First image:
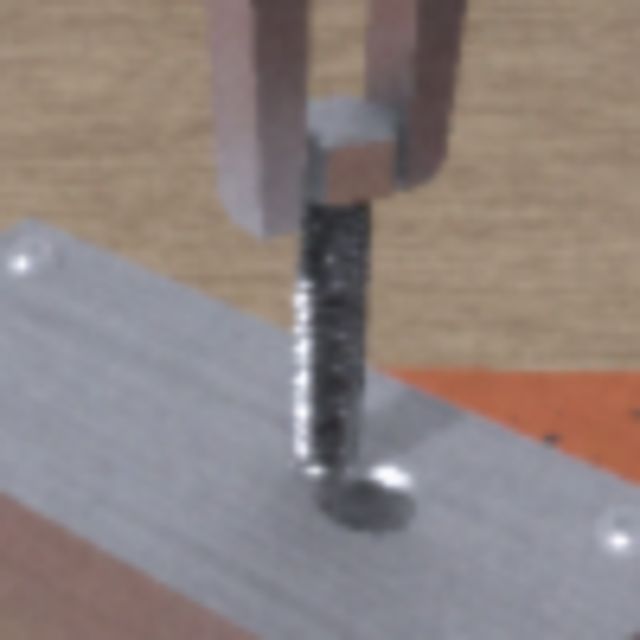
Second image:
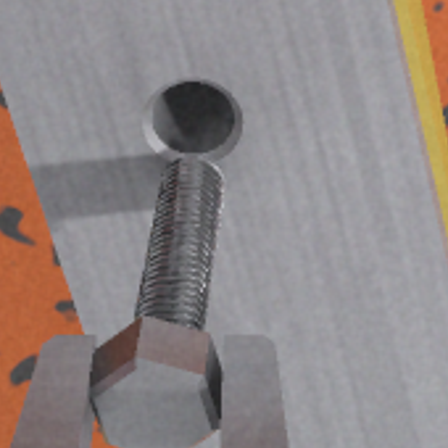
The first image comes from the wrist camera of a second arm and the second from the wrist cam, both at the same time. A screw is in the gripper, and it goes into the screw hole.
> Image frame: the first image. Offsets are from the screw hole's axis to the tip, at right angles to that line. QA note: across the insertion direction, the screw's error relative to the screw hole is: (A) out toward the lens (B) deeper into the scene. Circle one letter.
B

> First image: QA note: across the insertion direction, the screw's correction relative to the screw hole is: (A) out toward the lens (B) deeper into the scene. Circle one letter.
A

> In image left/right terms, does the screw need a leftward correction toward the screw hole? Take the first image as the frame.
No

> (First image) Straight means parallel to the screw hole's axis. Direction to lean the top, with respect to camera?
Toward the camera.
